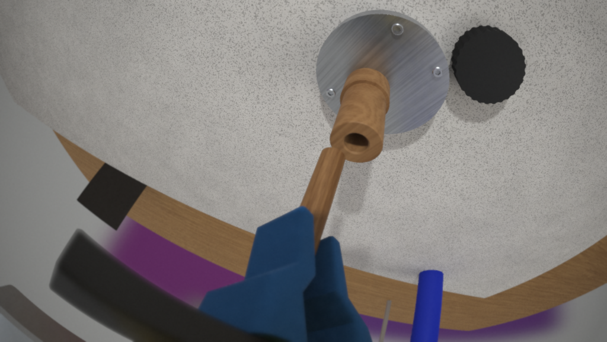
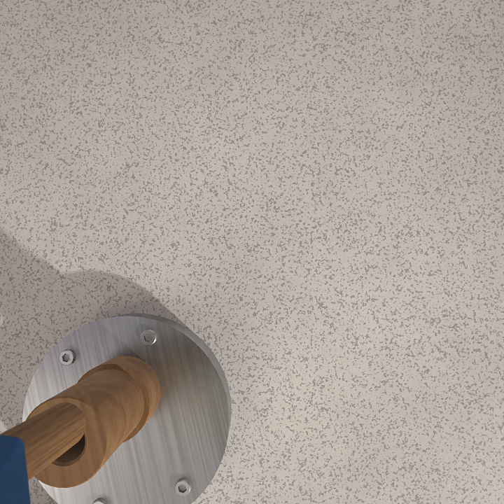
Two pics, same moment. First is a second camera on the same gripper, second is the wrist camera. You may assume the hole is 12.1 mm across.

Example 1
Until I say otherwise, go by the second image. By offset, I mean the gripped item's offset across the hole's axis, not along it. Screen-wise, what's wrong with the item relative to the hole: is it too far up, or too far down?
It's too far up on the screen.
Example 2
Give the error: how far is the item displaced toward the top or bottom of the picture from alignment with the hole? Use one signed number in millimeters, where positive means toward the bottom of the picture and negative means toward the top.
-8 mm
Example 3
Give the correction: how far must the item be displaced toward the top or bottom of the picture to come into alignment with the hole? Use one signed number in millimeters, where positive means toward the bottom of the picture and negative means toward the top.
+8 mm
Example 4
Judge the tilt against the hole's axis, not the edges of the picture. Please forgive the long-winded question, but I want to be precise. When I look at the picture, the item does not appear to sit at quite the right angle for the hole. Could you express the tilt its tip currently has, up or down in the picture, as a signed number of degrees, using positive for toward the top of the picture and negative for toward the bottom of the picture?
-2.2°
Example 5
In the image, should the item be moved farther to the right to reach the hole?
No
